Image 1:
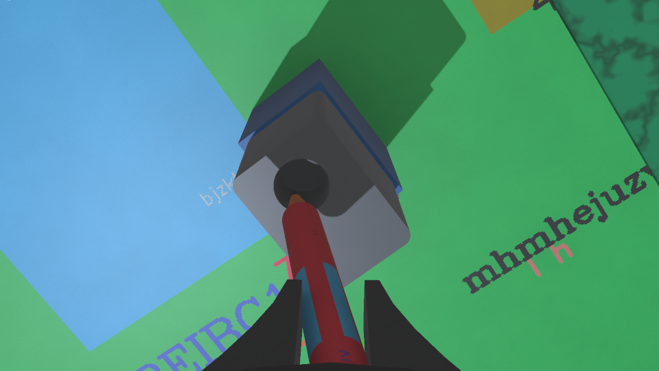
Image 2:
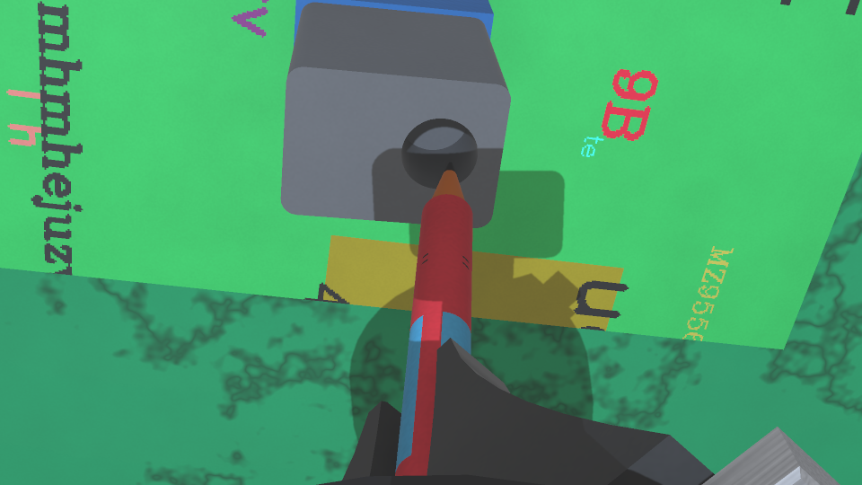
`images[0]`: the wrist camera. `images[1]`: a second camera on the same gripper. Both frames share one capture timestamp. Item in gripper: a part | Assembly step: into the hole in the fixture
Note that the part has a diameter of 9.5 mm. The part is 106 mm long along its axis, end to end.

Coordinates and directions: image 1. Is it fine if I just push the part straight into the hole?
Not yet. Tilt the part's rear end 7° left, pivoting on its leading end. Then guide it straight in.
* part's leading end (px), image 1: (293, 192)
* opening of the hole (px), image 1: (301, 186)
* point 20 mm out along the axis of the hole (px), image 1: (300, 208)
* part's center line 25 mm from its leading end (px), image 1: (302, 225)
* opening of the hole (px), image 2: (439, 154)
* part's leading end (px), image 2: (450, 164)
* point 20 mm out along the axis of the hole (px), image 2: (446, 195)
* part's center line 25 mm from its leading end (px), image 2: (446, 227)
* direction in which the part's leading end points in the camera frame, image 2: [0.04, -0.53, 0.85]
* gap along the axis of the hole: 0.0077 m
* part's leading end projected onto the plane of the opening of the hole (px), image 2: (447, 149)
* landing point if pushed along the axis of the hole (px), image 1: (294, 184)
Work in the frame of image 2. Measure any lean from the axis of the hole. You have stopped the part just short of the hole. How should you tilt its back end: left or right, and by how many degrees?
Right, 6°
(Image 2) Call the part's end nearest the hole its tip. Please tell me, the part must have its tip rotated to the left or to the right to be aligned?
To the left.
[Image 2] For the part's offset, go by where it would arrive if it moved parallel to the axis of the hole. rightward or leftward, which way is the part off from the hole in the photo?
rightward
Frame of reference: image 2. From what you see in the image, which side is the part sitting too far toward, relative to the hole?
The right
